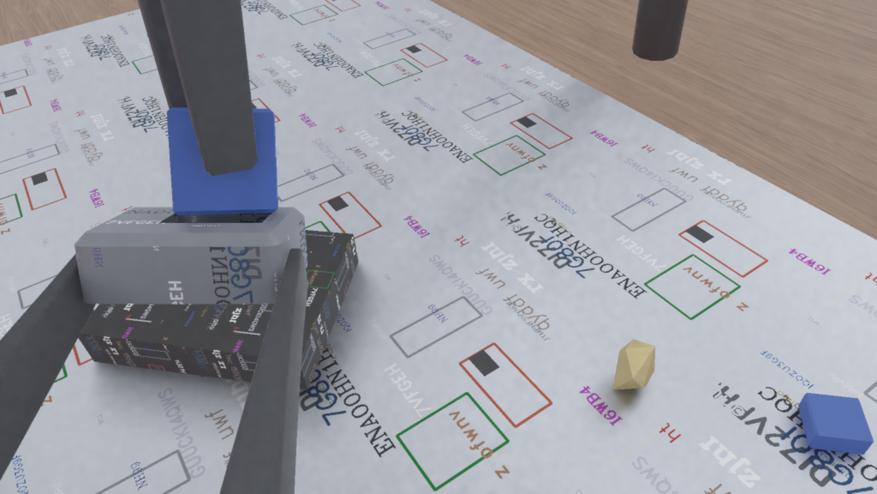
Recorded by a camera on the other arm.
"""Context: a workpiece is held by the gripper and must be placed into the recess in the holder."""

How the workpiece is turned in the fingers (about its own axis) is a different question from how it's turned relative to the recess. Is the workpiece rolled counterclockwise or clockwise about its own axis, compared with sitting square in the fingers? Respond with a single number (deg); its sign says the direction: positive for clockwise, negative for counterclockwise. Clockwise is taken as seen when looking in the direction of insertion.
21.0
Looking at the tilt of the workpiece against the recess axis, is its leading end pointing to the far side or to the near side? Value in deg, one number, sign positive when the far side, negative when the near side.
-8.6
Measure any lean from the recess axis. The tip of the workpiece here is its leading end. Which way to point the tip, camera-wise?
Away from the camera.
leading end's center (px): (228, 212)
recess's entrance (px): (218, 216)
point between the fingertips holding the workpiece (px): (221, 168)
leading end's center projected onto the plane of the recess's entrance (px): (229, 216)
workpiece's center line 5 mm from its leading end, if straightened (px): (226, 192)
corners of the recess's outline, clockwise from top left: (158, 223), (177, 211), (273, 211), (261, 223)
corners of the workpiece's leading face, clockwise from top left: (178, 215), (184, 212), (274, 209), (273, 212)
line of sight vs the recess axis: 76.6°
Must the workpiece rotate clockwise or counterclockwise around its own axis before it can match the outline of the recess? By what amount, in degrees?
13.1° clockwise
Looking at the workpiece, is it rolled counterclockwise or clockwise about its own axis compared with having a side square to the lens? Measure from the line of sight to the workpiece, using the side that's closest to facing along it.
clockwise
